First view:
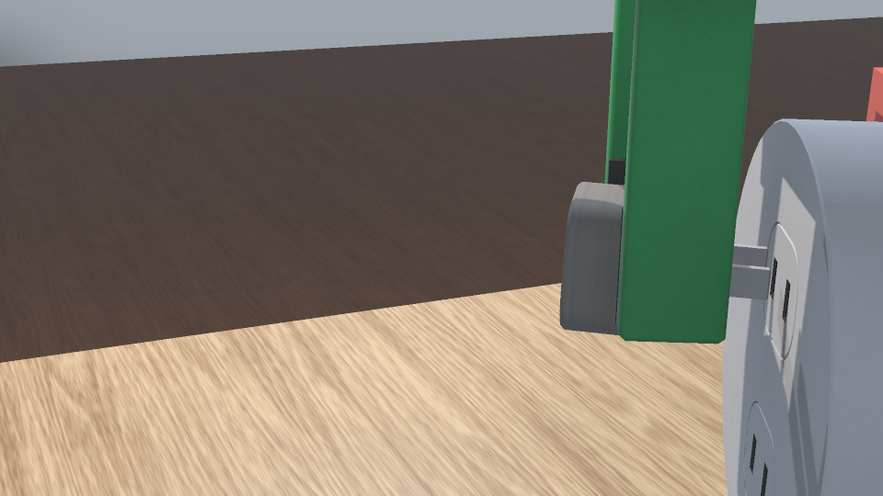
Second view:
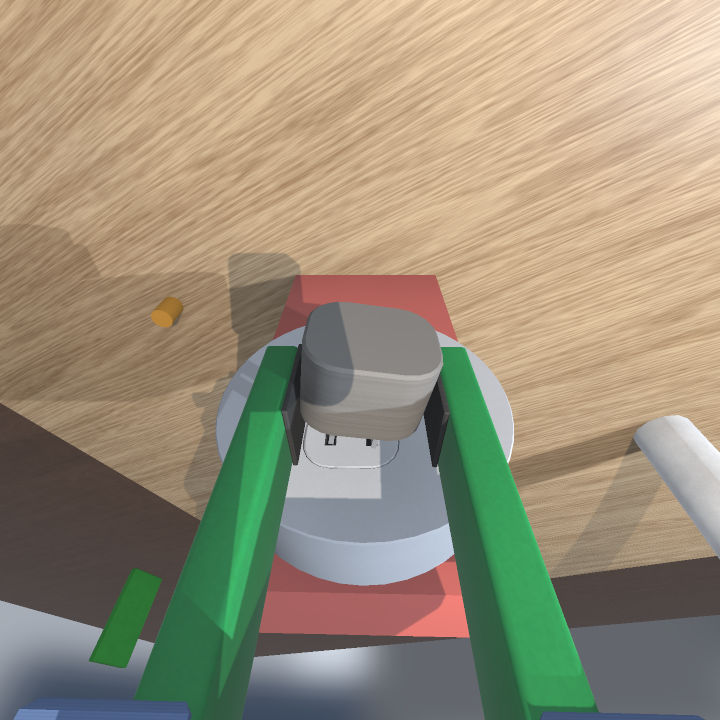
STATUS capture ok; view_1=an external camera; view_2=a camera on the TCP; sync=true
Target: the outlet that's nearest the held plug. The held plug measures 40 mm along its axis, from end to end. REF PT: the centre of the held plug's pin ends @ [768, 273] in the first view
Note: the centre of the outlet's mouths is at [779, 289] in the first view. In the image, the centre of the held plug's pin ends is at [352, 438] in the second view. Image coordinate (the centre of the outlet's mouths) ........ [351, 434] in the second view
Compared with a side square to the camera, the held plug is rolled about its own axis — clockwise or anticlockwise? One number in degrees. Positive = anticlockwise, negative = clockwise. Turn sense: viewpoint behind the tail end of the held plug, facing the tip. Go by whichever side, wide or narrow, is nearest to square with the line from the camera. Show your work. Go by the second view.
Across its tip, its midline runs from [329, 435] to [375, 440]
Square to the camera, that would run from [329, 433] to [375, 443]
So it's rolled about 8° anticlockwise
Answer: 8

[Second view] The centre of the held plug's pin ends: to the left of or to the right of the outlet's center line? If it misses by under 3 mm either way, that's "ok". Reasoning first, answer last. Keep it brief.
Tip at [352, 438], outlet at [351, 434]
Gap along the axis ≈ 2.5 mm
Pushed straight in, it lands at [352, 443]
Its miss has a component of 0.9 px to the right
Scale that way ≈ 3.2 px/mm
Offset = 0.9 / 3.2 = 0.3 mm
Answer: ok

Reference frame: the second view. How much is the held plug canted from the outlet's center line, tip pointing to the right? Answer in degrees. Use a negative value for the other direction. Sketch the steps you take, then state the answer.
Tip at [352, 438]
30 mm back along its center line: [367, 365]
If it were straight, that would be at [350, 363]
The difference has a component of 17.3 px to the right
At about 4.02 px/mm, that's 17.3 / 4.02 = 4.3 mm
Its tail end leans asin(4.3 / 30) = 8° that way, so its tip points to the left
Answer: -8

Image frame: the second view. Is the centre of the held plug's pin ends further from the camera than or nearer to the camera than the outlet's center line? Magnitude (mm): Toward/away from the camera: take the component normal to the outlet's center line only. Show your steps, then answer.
The second view: tip at [352, 438], outlet at [351, 434]
The first view: tip at [768, 273], outlet at [779, 289]
Let g be the gap along the axis, d the offset away from the second view's camera, and s the offset to the right in the second view
s ≈ 0.3 mm
In the second view it looks -1.0 mm out along the axis: 0.61 g + 0.79 d = -1.0
In the first view it looks 2.3 mm out along the axis: 0.98 g + 0.06 d + 0.21 s = 2.3
Solving: g = 2.5 mm, d = -3.2 mm
Answer: 3.2 mm nearer
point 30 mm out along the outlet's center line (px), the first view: [629, 283]
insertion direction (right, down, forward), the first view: [1.00, 0.04, -0.04]
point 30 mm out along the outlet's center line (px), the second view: [348, 362]
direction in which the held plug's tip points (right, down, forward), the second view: [-0.14, 0.76, 0.64]
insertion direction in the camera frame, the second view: [0.01, 0.77, 0.63]
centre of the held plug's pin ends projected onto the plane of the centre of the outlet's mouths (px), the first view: [781, 273]

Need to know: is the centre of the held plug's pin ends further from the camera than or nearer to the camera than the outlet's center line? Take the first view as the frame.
nearer

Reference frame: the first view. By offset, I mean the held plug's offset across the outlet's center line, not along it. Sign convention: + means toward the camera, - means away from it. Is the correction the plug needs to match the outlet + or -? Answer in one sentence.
The correction is -.
